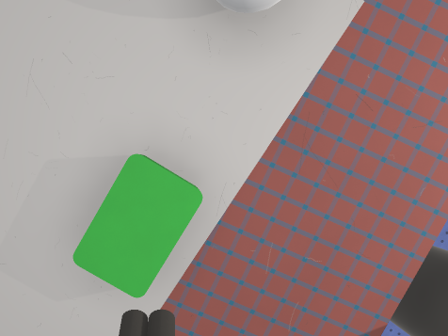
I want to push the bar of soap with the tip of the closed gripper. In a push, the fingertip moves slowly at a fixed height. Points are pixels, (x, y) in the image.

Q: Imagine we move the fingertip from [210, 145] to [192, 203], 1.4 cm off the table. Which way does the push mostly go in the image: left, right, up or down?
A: down

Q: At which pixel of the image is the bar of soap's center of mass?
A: [139, 224]

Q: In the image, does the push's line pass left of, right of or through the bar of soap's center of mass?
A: Right of it

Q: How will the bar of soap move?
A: It slides, and turns clockwise by about 20° (seen from above).
